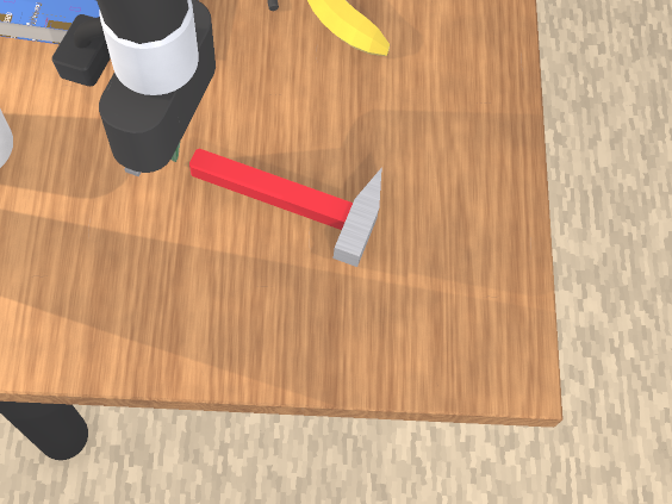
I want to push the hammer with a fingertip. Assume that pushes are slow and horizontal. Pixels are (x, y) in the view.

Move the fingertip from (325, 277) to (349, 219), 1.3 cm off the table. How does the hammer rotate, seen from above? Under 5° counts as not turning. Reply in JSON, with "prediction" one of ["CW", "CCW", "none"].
{"prediction": "none"}
